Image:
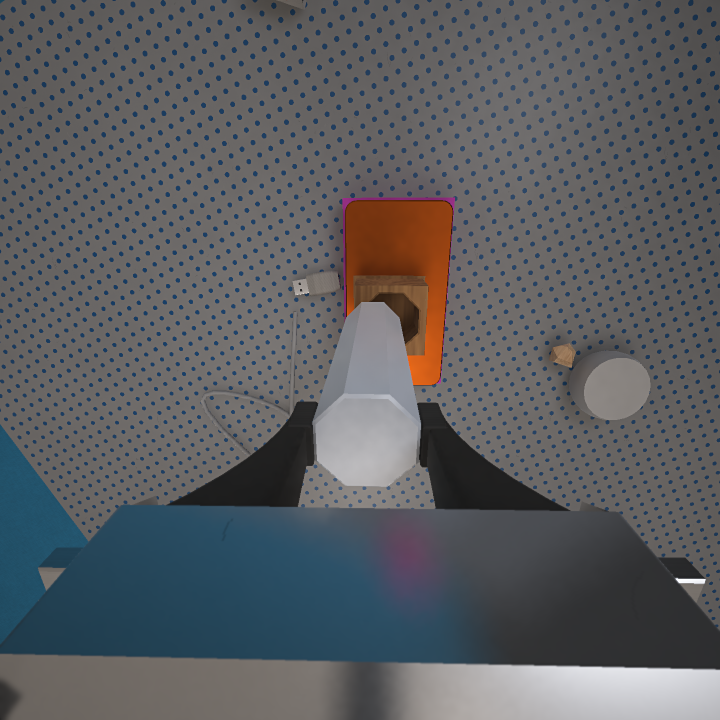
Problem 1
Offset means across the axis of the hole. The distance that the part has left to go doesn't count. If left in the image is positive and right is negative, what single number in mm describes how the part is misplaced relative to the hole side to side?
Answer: +12.6 mm

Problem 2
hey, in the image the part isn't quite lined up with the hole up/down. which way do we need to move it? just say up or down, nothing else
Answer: up

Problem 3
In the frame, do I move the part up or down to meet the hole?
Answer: up
